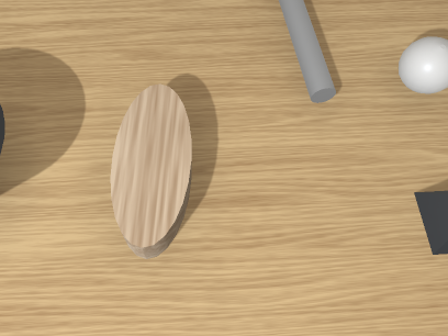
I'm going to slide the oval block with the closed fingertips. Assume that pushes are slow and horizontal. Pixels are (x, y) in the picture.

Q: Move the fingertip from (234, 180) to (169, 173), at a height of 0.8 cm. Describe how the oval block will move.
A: It slides along with almost no turn.
